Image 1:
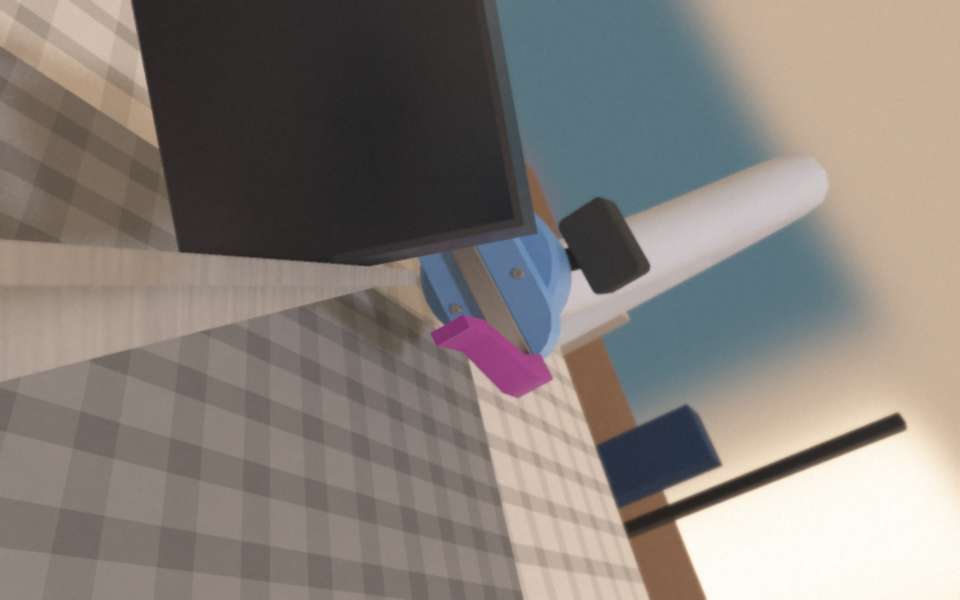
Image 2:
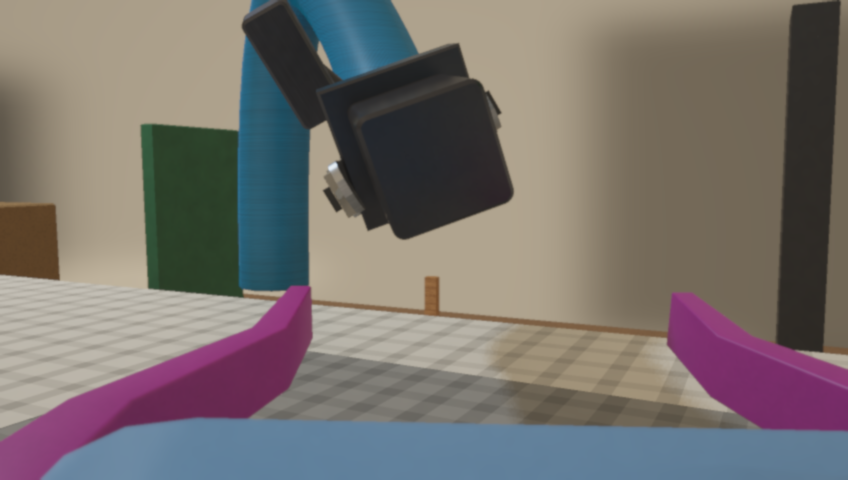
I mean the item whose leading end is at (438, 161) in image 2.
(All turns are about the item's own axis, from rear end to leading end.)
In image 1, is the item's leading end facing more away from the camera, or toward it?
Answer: Away
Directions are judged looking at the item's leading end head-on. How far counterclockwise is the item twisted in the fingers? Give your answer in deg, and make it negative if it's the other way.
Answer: -12
